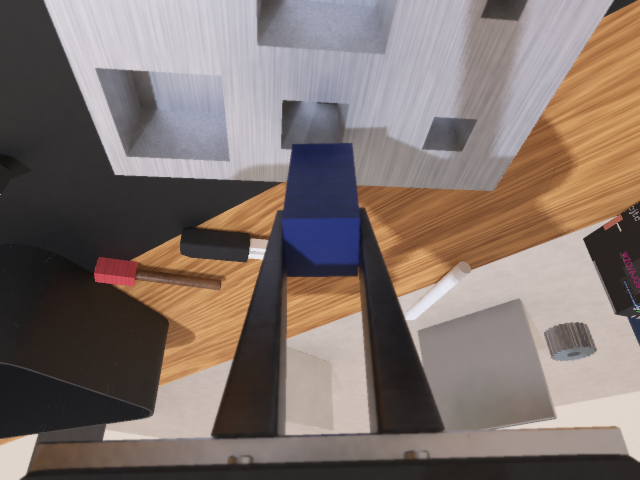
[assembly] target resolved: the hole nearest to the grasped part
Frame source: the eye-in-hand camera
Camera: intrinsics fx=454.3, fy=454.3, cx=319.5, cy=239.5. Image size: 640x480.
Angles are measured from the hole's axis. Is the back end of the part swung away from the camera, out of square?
No
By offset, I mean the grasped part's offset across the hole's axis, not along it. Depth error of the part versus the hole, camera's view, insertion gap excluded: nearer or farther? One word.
farther
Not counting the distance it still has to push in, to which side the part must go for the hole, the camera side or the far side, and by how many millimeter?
To the camera side, 9.5 mm.
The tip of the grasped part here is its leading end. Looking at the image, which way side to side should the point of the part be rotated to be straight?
Left
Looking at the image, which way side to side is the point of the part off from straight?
Right
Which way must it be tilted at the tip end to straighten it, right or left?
left
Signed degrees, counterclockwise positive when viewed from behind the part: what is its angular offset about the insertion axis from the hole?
+7
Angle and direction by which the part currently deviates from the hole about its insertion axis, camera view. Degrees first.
7° counterclockwise
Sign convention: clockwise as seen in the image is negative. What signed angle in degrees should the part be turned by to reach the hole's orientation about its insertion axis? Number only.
-7
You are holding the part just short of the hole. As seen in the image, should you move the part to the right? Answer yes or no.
No
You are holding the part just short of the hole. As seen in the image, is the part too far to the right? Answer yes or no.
Yes
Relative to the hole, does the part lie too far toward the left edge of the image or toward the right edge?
It lies too far toward the right edge.
